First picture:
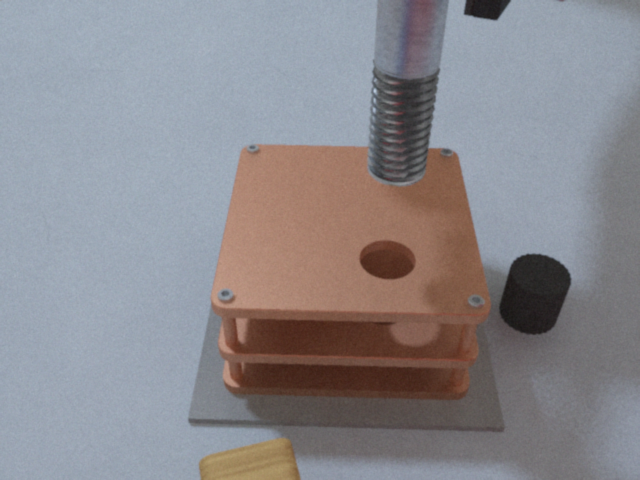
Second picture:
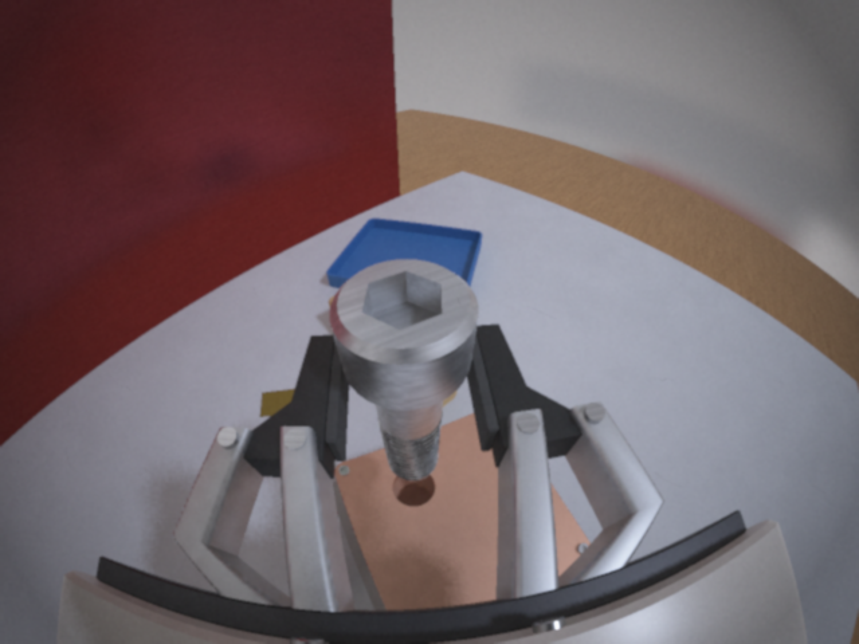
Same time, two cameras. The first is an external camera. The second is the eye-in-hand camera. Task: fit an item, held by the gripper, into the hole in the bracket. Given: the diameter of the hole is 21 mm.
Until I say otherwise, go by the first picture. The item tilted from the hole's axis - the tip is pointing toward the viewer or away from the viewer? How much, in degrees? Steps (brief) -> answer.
If it were straight, the item would be seen about 54° from end-on
It's seen about 55° from end-on
Its back end leans 55 - 54 = 1° away from the viewer, so its tip points toward the viewer
Final answer: toward, 1°
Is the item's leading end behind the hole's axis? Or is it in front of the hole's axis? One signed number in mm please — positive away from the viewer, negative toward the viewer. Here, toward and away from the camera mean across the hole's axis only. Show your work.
The first picture: tip at [396, 170], hole at [387, 259]
The second picture: tip at [412, 458], hole at [413, 486]
Let g be the gap along the axis, d the offset away from the first picture's camera, and s the offset to the right in the first picture
s ≈ -0.3 mm
In the first picture it looks 29.7 mm out along the axis: 0.72 g + 0.69 d = 29.7
In the second picture it looks 11.3 mm out along the axis: 0.31 g - 0.93 d - 0.19 s = 11.3
Solving: g = 40.0 mm, d = 1.3 mm
Final answer: 1.3
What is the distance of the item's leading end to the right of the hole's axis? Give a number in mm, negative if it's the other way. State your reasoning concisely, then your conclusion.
Tip at [396, 170], hole at [387, 259]
Gap along the axis ≈ 39.8 mm
Pushed straight in, it lands at [386, 256]
Its miss has a component of 0.8 px to the left
Scale that way ≈ 2.7 px/mm
Offset = 0.8 / 2.7 = 0.3 mm
Final answer: -0.3
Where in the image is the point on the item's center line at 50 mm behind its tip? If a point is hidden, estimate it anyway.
[410, 24]
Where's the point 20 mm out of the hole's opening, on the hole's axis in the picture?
[391, 218]
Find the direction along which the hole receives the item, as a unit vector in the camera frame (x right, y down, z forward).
[-0.01, 0.74, 0.68]
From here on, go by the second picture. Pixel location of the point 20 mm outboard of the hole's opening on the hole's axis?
[412, 473]
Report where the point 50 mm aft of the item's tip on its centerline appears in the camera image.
[408, 390]
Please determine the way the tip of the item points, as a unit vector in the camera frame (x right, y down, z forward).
[0.01, 0.72, 0.69]
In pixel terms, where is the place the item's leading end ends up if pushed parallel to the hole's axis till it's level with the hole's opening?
[415, 489]
